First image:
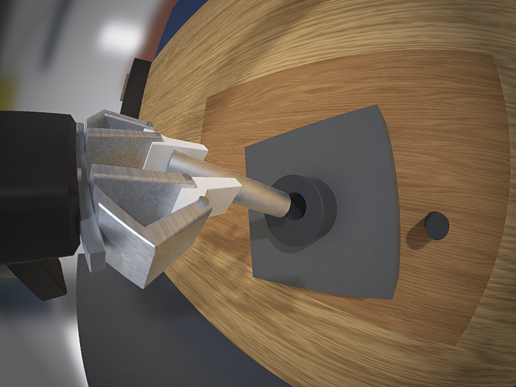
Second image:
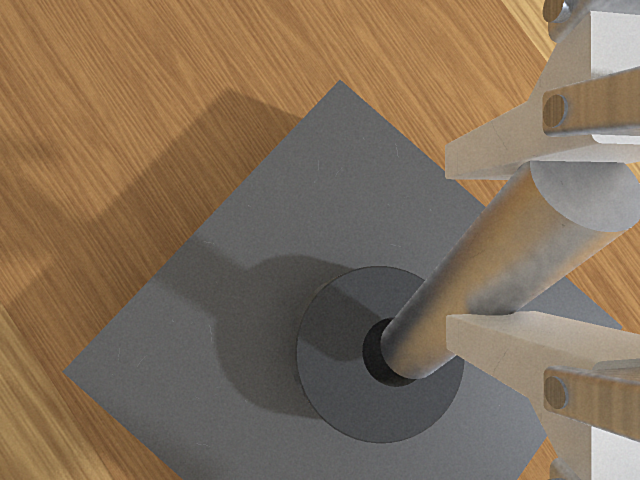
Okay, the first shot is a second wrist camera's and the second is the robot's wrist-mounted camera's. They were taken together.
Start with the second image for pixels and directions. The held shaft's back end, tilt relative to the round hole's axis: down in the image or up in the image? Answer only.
Up

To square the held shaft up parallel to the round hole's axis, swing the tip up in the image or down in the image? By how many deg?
Up, 21°

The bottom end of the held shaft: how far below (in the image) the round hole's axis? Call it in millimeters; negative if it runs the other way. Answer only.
-2
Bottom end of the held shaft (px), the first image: (281, 204)
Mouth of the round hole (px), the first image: (293, 206)
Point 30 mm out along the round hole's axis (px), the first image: (270, 208)
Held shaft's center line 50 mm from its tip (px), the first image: (224, 185)
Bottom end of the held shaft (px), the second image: (410, 348)
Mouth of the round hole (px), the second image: (395, 351)
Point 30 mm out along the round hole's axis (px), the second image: (425, 358)
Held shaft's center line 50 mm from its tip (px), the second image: (480, 281)
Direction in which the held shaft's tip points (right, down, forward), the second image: [-0.15, 0.49, 0.86]
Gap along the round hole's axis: 15 mm
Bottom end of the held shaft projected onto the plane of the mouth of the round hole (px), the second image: (396, 345)
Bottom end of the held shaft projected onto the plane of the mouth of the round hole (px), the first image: (292, 204)

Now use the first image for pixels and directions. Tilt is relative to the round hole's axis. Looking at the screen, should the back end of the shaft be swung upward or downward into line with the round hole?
downward

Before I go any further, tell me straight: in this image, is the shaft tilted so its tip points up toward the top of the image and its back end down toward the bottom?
No
